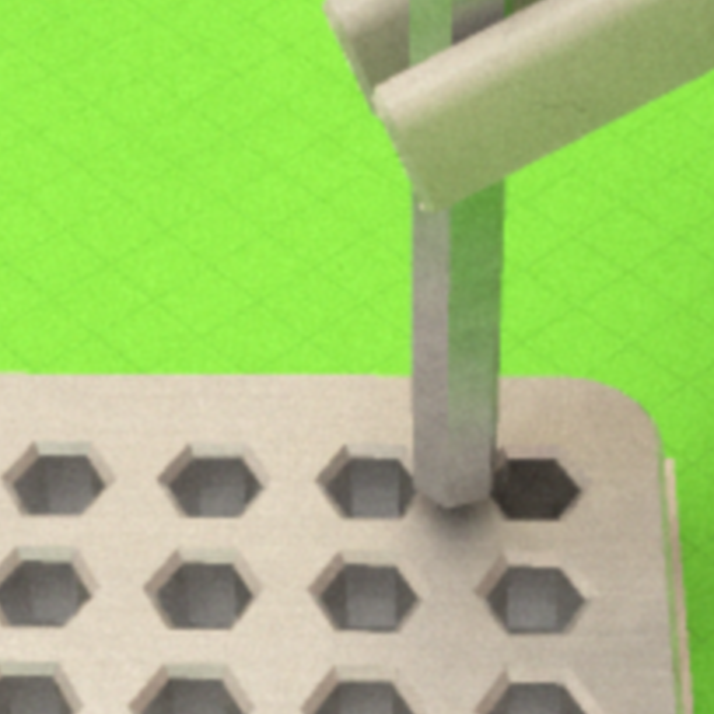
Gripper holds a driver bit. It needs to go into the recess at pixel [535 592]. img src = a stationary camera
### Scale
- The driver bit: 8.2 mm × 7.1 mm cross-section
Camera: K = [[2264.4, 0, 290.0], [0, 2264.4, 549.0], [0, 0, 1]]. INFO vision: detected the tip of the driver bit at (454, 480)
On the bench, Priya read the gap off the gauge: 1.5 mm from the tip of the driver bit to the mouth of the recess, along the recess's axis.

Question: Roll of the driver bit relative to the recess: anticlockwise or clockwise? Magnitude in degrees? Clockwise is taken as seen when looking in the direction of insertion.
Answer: anticlockwise, 20°
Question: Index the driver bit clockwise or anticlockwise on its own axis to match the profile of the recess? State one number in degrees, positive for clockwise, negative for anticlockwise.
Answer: 20
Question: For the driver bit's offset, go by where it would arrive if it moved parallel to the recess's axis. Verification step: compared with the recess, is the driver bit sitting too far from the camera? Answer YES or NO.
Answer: YES
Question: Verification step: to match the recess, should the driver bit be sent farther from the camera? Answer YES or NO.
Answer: NO
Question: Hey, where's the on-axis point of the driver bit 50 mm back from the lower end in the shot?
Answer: (461, 30)
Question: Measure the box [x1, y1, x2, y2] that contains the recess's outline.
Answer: [487, 559, 583, 626]
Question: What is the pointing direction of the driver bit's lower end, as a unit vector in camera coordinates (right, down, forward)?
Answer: [0.04, 0.66, 0.75]
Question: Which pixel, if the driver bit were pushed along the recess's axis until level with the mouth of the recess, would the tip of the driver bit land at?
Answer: (454, 491)
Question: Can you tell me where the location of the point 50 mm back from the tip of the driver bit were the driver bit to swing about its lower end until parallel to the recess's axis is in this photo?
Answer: (461, 30)
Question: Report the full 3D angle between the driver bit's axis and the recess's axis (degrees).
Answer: 0°
